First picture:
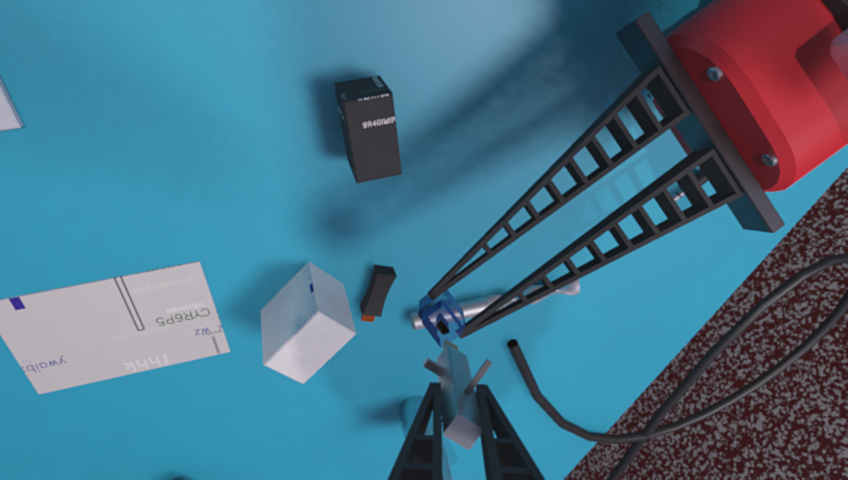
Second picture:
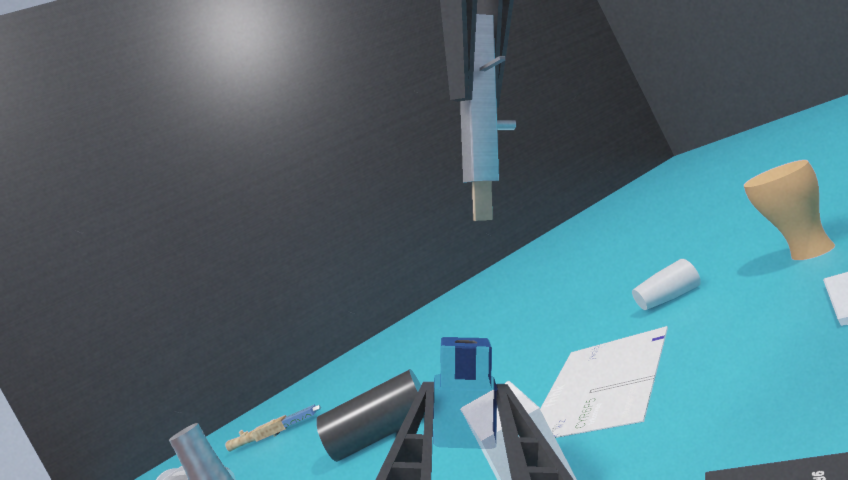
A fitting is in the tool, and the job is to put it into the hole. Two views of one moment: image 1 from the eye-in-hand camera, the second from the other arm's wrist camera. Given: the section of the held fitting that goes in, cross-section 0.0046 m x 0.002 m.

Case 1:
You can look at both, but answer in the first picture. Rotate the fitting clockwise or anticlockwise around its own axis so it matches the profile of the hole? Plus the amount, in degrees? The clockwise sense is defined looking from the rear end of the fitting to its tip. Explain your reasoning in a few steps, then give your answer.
Across its tip, its midline runs from (443, 341) to (456, 348)
Matched to the hole, that would run from (445, 339) to (454, 350)
So it's rolled about 21° anticlockwise
Final answer: 21° clockwise

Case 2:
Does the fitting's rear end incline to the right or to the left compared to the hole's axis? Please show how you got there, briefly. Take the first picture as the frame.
Tip at (449, 345)
30 mm back along its center line: (457, 395)
If it were straight, that would be at (453, 389)
The difference has a component of 3.8 px to the right
At about 4.19 px/mm, that's 3.8 / 4.19 = 0.9 mm
Its rear end leans asin(0.9 / 30) = 2° that way, so its tip points to the left
Final answer: Right

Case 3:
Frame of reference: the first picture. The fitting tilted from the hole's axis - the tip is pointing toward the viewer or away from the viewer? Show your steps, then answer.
If it were straight, the fitting would be seen about 21° from end-on
It's seen about 23° from end-on
Its rear end leans 23 - 21 = 2° away from the viewer, so its tip points toward the viewer
Final answer: Toward

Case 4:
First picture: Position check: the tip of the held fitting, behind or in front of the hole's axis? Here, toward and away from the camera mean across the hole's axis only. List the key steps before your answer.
The first picture: tip at (449, 345), hole at (442, 328)
The second picture: tip at (482, 220), hole at (465, 341)
Let g be the gap along the axis, d the offset away from the first picture's camera, and s the offset to the right in the first picture
s ≈ 2.0 mm
In the first picture it looks 5.0 mm out along the axis: 0.32 g + 0.95 d - 0.01 s = 5.0
In the second picture it looks 28.0 mm out along the axis: 0.97 g + 0.12 d - 0.21 s = 28.0
Solving: g = 29.9 mm, d = -4.8 mm
Final answer: In front
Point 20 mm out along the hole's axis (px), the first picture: (443, 349)
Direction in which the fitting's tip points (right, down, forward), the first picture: [0.00, -0.22, 0.98]
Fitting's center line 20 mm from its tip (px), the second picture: (479, 133)
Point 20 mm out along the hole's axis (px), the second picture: (467, 260)
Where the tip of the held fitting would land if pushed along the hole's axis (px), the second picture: (479, 346)
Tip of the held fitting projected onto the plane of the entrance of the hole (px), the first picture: (447, 314)

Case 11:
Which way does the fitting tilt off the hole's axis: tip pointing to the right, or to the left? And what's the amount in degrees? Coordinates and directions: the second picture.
3° right

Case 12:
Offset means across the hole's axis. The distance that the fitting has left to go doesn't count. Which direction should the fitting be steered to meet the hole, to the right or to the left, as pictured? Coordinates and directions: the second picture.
It should be steered to the left.
